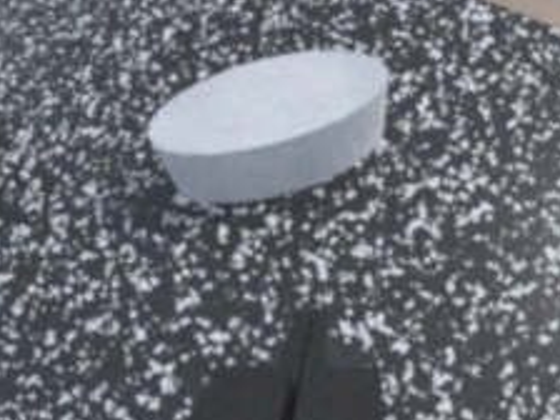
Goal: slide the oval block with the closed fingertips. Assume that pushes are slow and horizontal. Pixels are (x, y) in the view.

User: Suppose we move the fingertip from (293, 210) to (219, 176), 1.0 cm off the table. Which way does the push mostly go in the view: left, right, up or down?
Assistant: left

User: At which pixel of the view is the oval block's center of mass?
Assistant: (274, 128)

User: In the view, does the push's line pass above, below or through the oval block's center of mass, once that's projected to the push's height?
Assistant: Below it

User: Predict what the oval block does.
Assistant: It slides, and turns clockwise by about 15° (seen from above).
